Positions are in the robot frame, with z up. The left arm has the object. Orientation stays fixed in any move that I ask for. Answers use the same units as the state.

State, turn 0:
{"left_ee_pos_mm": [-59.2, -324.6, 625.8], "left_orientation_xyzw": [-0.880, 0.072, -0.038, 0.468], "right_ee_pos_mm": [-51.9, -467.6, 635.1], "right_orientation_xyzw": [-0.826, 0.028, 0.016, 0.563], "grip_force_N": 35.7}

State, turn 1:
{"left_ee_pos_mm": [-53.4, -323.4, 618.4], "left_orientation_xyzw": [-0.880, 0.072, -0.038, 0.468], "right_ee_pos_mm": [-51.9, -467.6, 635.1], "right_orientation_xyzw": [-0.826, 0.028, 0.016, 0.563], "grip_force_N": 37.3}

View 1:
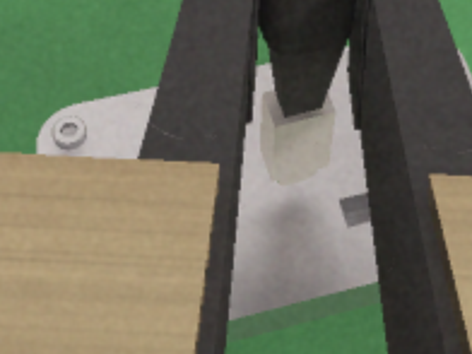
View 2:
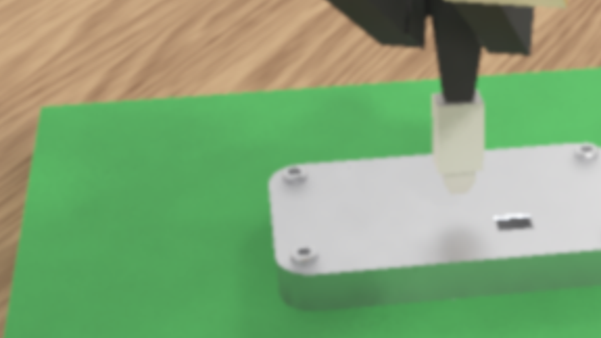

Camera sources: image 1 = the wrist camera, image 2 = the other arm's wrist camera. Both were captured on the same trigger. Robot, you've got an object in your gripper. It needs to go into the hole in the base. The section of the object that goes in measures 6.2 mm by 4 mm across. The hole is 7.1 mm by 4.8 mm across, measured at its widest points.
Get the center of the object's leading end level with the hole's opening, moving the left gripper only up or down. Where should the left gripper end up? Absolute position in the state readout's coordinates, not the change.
[-53.4, -323.4, 613.2]
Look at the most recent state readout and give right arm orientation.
[-0.826, 0.028, 0.016, 0.563]
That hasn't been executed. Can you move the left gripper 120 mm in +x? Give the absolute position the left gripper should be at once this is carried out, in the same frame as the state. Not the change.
[66.6, -323.4, 618.4]
